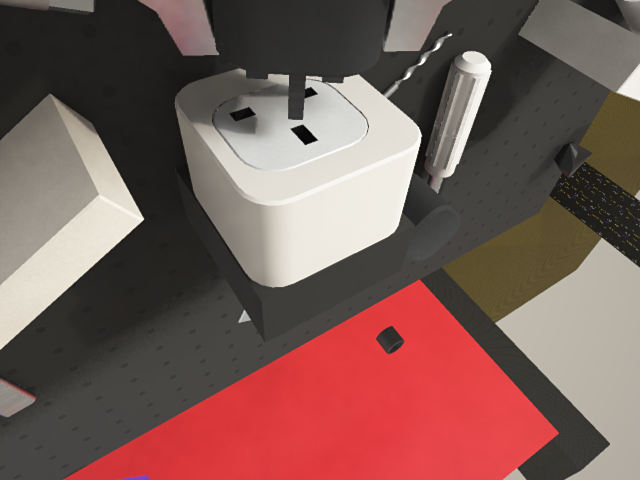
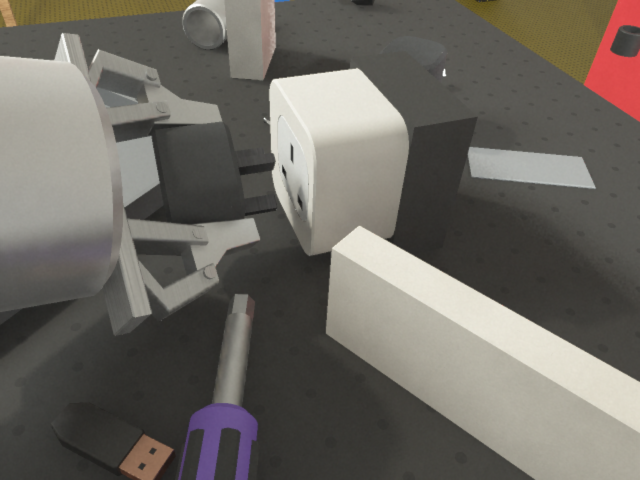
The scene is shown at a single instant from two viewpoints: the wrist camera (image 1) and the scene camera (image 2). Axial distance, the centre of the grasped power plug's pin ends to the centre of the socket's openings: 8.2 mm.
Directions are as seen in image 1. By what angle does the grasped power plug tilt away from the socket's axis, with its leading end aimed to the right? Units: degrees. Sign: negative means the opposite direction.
-2
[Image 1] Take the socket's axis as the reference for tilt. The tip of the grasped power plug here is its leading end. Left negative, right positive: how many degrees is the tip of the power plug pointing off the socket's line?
-2°
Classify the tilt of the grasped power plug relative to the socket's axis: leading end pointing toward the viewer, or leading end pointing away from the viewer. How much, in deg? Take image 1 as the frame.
1° toward
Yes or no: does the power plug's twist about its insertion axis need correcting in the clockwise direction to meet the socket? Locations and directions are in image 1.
No
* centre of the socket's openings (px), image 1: [290, 120]
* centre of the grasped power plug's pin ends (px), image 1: [295, 96]
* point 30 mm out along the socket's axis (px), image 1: [291, 20]
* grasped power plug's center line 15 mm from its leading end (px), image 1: [297, 45]
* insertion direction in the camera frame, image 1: [-0.05, 0.63, 0.77]
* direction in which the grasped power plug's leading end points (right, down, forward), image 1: [-0.08, 0.65, 0.76]
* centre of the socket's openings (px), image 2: [291, 168]
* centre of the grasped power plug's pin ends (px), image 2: [272, 169]
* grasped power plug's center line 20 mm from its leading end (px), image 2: [224, 176]
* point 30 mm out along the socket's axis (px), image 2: [220, 181]
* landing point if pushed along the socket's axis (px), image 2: [291, 166]
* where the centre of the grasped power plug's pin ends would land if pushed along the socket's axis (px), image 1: [294, 120]
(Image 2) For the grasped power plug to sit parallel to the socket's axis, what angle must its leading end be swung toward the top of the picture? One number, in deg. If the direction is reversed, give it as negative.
1
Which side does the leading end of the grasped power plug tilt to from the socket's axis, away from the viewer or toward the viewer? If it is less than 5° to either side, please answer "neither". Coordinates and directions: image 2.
neither
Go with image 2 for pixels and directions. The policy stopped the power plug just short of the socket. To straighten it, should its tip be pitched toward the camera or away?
Its tip should be pitched away from the camera.
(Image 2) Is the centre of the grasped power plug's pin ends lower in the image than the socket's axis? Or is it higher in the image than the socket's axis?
higher
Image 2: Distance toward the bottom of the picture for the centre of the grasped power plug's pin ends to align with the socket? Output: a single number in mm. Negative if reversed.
1.1
